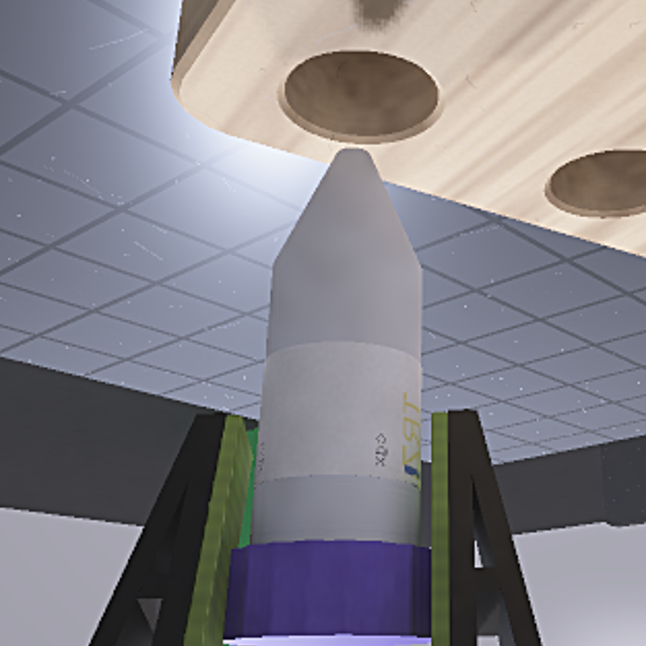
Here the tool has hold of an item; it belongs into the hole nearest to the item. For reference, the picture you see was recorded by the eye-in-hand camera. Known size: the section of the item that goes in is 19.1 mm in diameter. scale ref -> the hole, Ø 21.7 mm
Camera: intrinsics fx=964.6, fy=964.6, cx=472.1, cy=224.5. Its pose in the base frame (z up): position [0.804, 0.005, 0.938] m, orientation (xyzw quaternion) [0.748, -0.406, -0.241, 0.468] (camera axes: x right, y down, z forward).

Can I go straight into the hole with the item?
Yes. It's lined up and straight, so push it straight in.
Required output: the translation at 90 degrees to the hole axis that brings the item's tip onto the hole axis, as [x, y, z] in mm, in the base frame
[0.3, -0.8, 0.0]
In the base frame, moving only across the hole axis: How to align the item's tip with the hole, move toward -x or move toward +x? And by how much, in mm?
0.3 mm +x
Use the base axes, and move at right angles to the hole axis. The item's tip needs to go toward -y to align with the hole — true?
Yes
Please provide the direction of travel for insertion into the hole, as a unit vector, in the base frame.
[0.00, 0.00, -1.00]
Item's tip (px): (353, 156)
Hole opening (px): (361, 101)
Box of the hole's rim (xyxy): [283, 54, 438, 141]
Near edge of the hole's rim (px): (364, 54)
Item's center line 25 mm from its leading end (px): (345, 329)
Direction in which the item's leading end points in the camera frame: [-0.01, -0.90, 0.44]
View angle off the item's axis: 60 deg
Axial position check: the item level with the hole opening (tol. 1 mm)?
No
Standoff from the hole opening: 9.1 mm
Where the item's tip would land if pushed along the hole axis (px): (355, 100)
